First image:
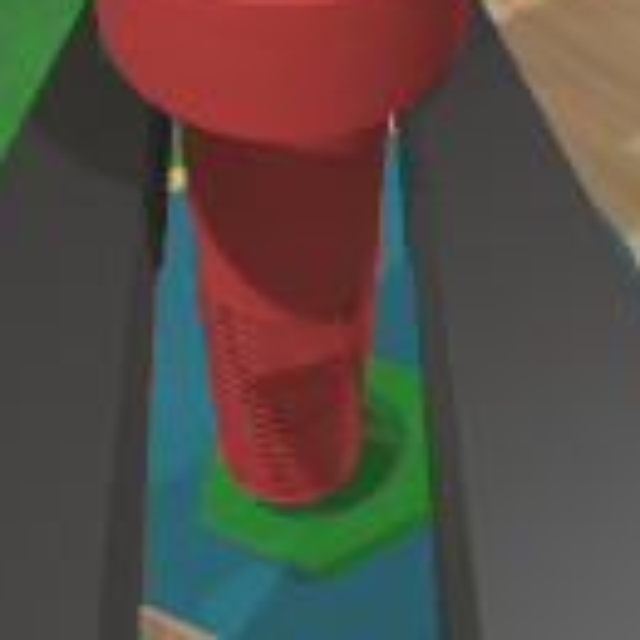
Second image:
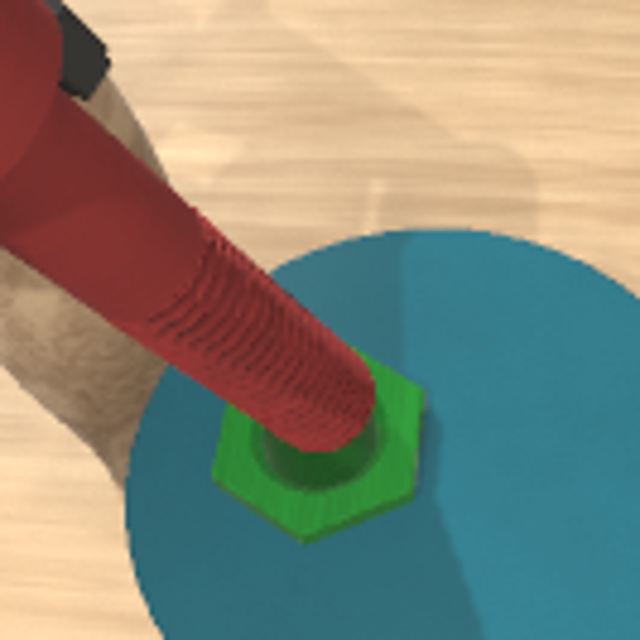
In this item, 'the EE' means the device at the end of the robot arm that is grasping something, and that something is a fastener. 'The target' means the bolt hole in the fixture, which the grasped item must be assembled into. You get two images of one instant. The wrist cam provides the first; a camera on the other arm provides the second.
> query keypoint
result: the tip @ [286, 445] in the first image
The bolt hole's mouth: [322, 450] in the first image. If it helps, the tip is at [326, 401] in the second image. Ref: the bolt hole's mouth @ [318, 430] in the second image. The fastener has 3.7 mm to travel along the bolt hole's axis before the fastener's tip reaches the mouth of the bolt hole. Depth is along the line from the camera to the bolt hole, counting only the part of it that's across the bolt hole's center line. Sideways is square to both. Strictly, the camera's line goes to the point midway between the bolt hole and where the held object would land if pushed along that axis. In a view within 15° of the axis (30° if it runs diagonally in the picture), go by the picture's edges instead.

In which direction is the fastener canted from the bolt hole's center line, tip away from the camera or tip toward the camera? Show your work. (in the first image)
Tip at [286, 445]
50 mm back along its center line: [285, 287]
If it were straight, that would be at [150, 236]
The difference has a component of 89.3 px toward the camera
At about 5.93 px/mm, that's 89.3 / 5.93 = 15.1 mm
Its tail end leans asin(15.1 / 50) = 18° that way, so its tip points away from the camera
Answer: Away
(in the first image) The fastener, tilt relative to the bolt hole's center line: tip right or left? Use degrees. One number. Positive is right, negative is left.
-12
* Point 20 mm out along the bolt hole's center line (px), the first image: [275, 379]
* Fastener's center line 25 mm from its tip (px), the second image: [260, 350]
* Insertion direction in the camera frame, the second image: [-0.01, 0.48, 0.88]
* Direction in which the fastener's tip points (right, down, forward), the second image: [0.31, 0.29, 0.91]
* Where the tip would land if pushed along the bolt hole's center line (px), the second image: [328, 412]
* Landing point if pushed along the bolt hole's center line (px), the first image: [295, 457]
